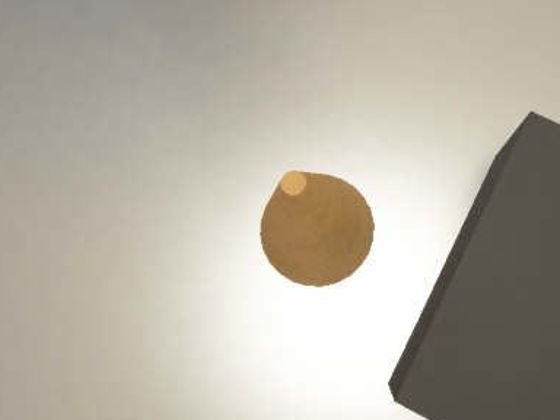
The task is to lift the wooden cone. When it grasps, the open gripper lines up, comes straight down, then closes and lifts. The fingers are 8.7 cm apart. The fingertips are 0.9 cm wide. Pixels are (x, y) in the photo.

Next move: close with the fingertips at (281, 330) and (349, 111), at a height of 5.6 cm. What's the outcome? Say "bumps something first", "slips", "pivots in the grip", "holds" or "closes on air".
holds
